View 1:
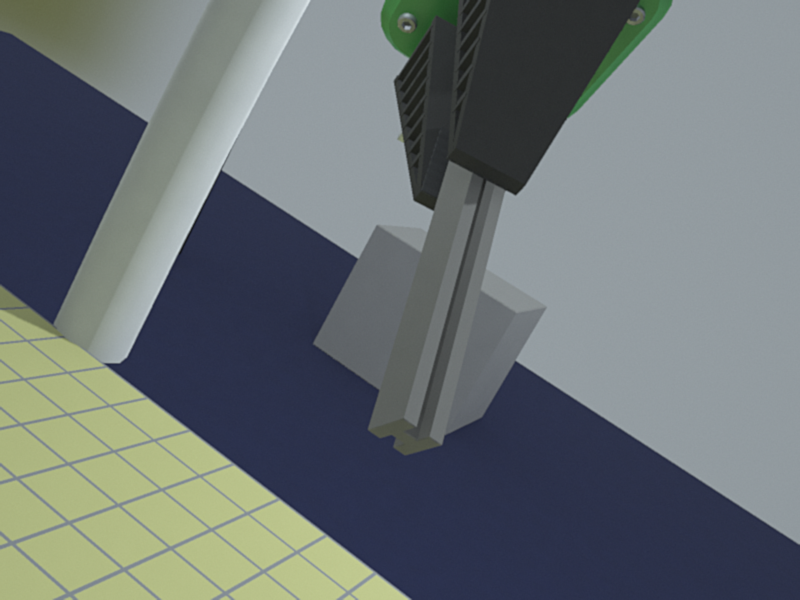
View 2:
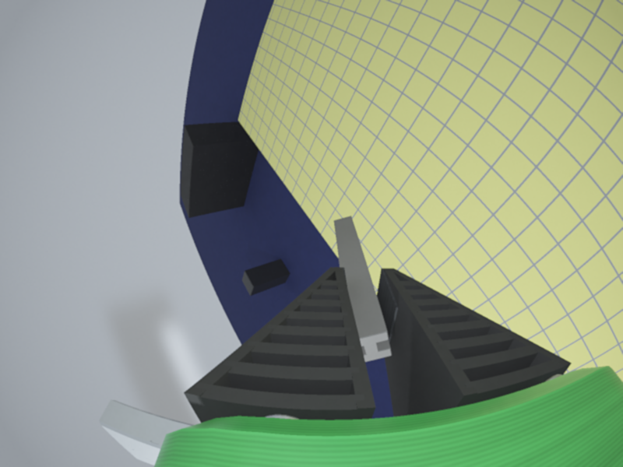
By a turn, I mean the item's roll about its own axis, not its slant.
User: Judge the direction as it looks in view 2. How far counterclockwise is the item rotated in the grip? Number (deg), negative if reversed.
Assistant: 18.3
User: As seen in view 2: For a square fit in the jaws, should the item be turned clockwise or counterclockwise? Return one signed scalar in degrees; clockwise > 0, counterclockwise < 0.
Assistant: 18.3
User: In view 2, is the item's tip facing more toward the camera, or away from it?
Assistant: away
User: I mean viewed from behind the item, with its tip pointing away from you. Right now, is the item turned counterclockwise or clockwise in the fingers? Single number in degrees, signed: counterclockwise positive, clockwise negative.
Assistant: 18.3
